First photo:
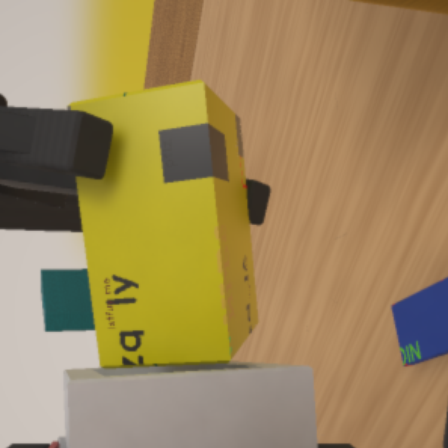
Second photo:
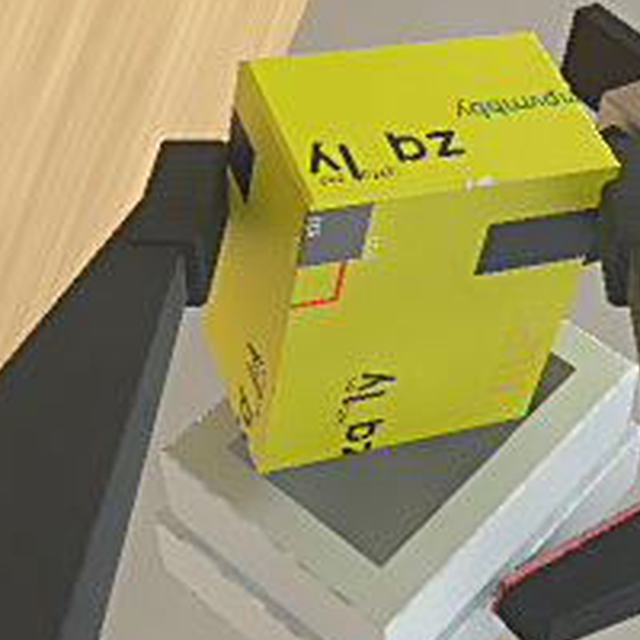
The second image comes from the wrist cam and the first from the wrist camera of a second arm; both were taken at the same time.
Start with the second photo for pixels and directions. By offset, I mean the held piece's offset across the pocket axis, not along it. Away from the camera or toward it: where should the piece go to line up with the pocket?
Toward it
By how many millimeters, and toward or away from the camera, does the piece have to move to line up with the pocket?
1.8 mm toward the camera.
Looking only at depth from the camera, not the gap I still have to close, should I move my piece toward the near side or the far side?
Toward the near side.
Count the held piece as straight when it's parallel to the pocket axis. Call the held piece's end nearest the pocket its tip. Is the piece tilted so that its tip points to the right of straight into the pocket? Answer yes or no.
no
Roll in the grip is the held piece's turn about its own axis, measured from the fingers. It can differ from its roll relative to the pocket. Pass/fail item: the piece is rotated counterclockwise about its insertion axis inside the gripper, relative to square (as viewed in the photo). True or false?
True
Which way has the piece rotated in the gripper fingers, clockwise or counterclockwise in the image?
Counterclockwise
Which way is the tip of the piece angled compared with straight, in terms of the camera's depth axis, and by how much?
Toward the camera, 4°
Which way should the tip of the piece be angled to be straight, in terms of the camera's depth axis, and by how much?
Away from the camera, 4°
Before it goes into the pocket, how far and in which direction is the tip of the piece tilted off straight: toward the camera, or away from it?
4° toward the camera
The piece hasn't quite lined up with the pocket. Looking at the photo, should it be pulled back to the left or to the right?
It should be pulled back to the right.
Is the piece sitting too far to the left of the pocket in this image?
Yes
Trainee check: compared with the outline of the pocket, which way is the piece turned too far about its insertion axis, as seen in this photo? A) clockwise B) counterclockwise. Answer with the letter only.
A
